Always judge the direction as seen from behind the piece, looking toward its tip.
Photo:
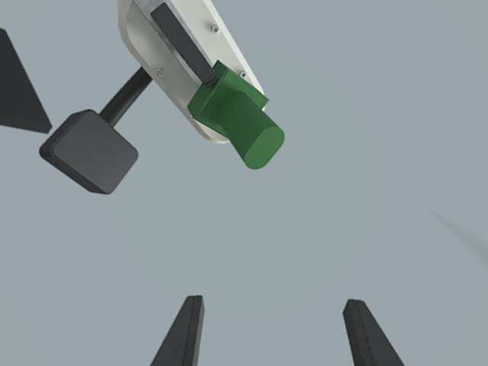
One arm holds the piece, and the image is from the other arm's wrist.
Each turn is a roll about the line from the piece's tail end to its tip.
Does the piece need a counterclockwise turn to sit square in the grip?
Yes
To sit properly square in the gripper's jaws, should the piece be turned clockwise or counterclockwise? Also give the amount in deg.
19° counterclockwise
